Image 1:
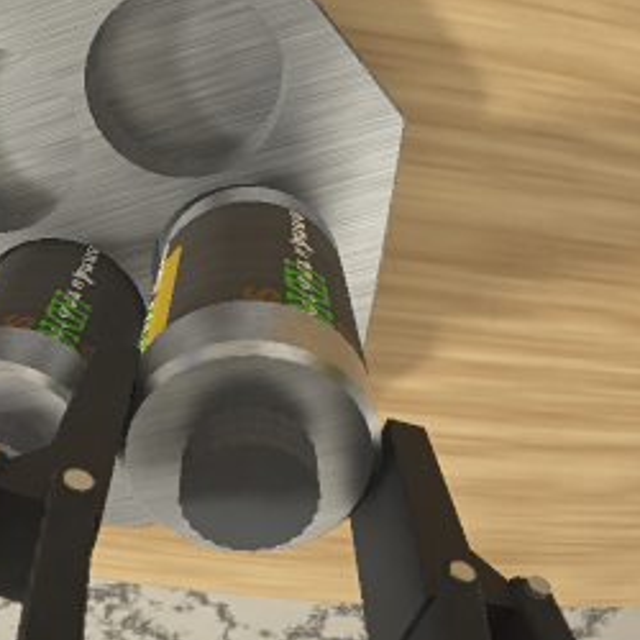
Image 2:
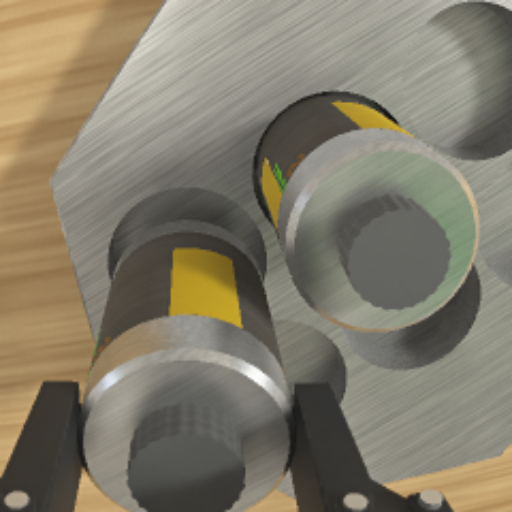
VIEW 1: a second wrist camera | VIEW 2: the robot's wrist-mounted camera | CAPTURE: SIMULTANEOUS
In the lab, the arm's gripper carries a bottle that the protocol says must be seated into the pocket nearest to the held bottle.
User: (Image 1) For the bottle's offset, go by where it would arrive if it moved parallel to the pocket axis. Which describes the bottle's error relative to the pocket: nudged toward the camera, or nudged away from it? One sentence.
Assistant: It's nudged toward the camera.

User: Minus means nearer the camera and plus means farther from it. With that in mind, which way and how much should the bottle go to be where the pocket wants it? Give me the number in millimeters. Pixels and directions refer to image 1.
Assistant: +5.6 mm

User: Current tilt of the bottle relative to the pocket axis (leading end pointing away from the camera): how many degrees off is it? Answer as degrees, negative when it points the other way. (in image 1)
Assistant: 0
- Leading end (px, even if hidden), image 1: [250, 270]
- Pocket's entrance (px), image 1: [245, 273]
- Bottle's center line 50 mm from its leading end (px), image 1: [250, 352]
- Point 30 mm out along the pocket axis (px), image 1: [244, 317]
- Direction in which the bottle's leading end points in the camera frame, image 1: [0.00, -0.36, 0.93]
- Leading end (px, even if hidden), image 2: [187, 289]
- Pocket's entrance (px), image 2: [187, 264]
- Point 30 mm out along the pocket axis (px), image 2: [186, 298]
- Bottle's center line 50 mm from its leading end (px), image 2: [186, 358]
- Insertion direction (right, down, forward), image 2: [0.00, -0.36, 0.93]
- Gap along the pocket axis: 9.6 mm
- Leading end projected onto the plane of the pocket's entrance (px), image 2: [187, 278]
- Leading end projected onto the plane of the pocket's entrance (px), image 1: [250, 257]
